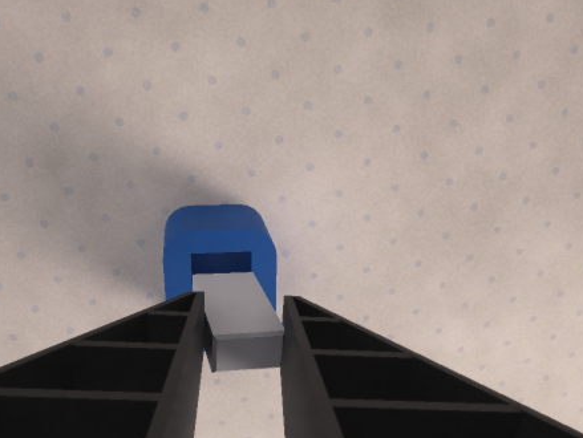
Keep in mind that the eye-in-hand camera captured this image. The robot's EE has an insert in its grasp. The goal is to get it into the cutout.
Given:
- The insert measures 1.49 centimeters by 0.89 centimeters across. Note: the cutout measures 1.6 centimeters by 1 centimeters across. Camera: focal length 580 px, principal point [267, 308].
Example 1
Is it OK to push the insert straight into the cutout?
No. Tilt the insert's back end 6 degrees left and 3 degrees to the near side, pivoting on its leading end. Roll it 3 degrees counterclockwise, as seen from its back end. Move the insert 0.8 mm right. Then guide it straight in.
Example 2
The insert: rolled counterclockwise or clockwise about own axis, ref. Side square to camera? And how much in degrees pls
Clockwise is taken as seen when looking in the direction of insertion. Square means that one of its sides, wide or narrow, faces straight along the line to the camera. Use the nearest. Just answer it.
23 degrees clockwise
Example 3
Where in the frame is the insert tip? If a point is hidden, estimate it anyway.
[221, 288]
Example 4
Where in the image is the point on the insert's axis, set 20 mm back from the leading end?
[238, 327]
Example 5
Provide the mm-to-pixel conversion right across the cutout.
3.8
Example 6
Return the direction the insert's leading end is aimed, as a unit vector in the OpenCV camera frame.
[-0.25, -0.45, 0.86]
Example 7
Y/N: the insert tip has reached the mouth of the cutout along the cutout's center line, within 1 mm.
No
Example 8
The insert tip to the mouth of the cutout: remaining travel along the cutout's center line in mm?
12.4 mm
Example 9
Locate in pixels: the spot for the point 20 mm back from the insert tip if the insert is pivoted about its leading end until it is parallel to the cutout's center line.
[228, 325]
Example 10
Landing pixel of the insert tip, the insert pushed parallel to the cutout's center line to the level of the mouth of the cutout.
[218, 270]
